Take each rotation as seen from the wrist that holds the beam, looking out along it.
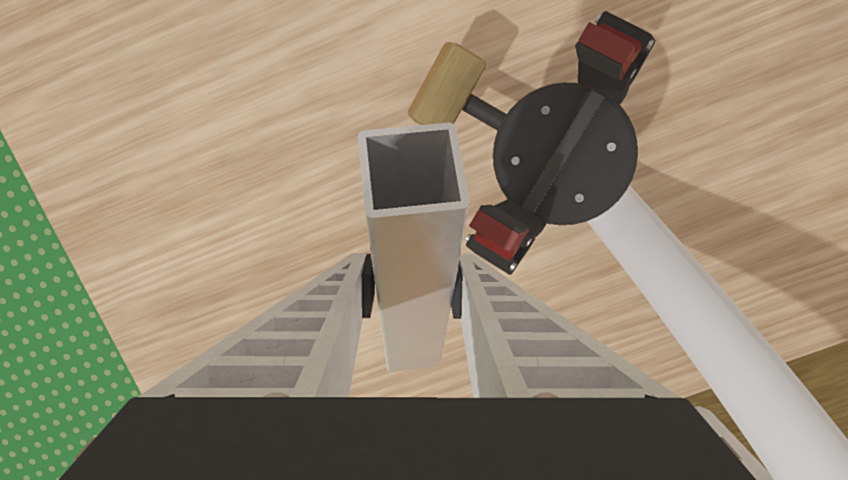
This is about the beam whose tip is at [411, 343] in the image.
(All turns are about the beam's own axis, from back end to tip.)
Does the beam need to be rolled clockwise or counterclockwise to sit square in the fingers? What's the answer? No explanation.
clockwise

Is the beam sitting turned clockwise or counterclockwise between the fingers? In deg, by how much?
counterclockwise, 7 deg
